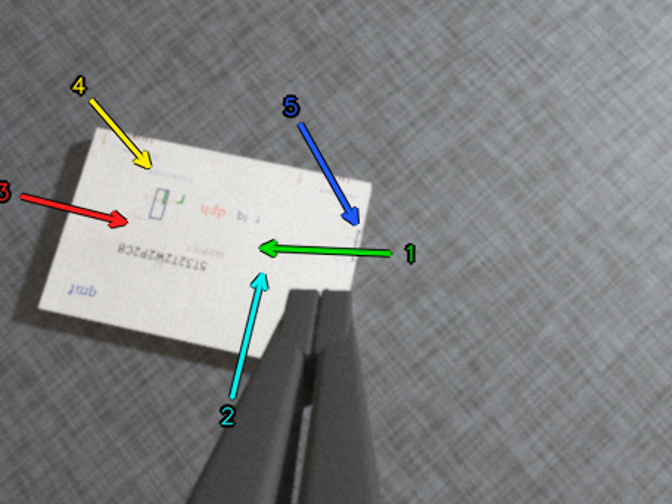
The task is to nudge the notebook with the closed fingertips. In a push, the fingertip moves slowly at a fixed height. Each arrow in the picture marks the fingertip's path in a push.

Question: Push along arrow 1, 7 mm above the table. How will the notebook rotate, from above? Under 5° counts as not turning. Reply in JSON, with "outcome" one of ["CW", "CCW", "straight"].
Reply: {"outcome": "straight"}

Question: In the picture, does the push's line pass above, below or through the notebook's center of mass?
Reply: Through it

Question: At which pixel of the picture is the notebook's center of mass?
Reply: (211, 245)

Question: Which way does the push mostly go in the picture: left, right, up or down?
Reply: left

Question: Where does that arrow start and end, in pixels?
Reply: From (389, 253) to (262, 248)
